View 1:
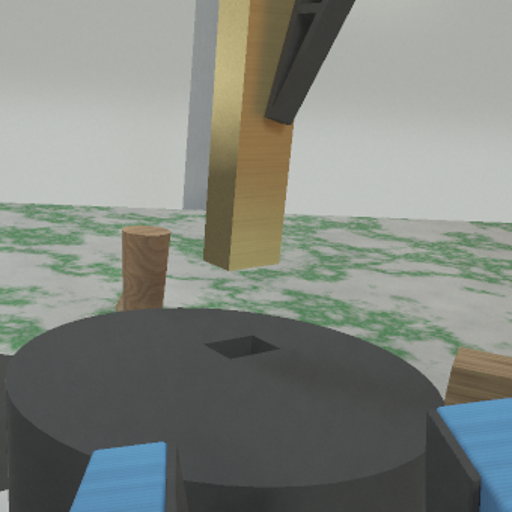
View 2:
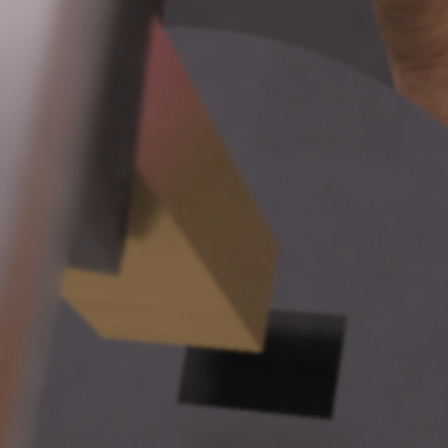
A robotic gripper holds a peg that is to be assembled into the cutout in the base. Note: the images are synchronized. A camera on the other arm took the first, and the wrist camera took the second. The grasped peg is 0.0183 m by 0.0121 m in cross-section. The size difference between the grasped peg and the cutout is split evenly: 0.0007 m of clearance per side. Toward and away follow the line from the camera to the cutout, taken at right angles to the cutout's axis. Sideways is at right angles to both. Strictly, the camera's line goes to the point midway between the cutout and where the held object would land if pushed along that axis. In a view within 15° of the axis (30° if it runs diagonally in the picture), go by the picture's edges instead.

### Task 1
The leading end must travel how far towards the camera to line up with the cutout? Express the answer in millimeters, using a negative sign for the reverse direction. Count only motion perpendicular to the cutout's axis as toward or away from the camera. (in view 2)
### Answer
+2.2

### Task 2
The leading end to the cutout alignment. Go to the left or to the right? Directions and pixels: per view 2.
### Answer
Right

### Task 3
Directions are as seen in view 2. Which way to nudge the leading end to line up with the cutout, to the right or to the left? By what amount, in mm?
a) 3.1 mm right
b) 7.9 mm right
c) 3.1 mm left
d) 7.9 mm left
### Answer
a

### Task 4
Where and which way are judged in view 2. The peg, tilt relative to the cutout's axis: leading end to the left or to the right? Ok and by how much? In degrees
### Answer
2 deg right

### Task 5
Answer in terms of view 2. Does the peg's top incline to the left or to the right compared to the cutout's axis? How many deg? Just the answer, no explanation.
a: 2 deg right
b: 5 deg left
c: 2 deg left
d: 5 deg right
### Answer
c

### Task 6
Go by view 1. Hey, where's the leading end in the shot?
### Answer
(240, 262)

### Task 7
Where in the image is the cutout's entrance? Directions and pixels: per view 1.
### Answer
(241, 346)

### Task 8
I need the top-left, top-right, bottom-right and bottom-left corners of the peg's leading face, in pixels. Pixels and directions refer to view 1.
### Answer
(202, 260), (252, 254), (278, 263), (228, 271)

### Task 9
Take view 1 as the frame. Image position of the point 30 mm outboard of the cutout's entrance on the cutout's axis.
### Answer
(252, 249)

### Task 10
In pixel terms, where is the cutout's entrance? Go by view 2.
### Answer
(261, 360)

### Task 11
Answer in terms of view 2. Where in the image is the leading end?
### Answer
(189, 292)

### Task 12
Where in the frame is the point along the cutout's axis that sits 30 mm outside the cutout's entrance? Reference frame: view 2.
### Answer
(217, 284)

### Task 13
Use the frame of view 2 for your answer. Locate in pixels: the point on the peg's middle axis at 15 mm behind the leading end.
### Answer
(156, 248)

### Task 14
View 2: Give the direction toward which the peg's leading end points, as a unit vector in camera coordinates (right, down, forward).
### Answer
[0.32, 0.23, 0.92]

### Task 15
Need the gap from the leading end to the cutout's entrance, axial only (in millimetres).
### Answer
26.6

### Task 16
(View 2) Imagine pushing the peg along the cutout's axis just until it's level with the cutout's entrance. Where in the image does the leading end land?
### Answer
(231, 358)

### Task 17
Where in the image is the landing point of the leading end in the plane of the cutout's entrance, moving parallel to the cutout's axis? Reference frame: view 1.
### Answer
(232, 348)

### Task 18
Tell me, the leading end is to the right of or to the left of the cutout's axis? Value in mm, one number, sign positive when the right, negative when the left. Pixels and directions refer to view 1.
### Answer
-2.8

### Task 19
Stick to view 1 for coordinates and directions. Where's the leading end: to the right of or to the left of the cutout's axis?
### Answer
Left
